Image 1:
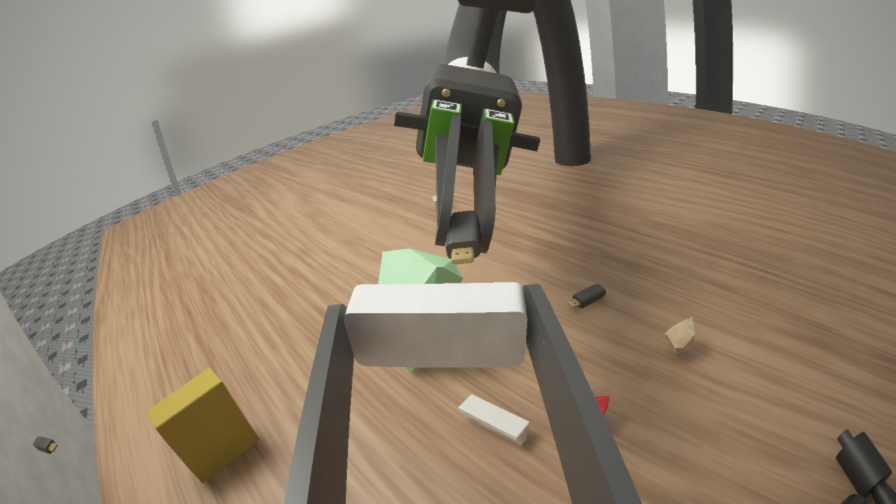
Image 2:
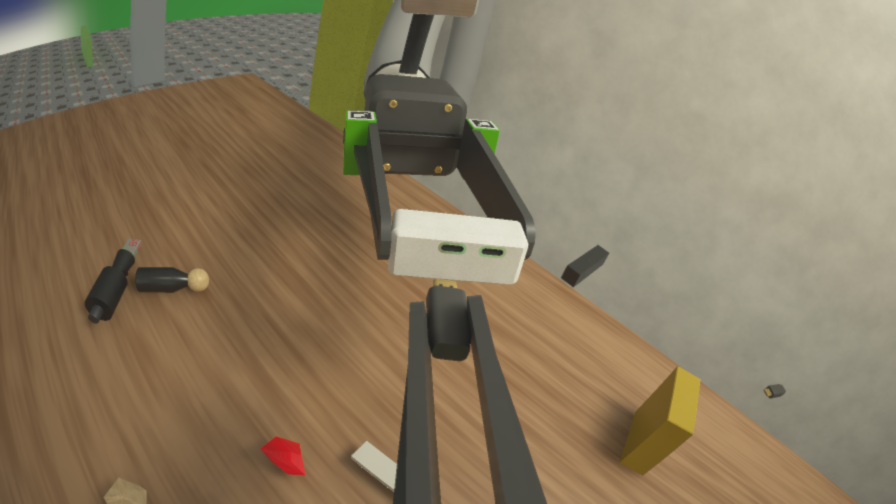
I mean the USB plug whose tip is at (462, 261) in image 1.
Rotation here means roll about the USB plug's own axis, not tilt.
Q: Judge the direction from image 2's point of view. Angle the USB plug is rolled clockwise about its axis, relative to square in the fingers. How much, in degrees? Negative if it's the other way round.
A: 18
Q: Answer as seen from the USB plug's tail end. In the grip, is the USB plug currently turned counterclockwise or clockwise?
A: Clockwise
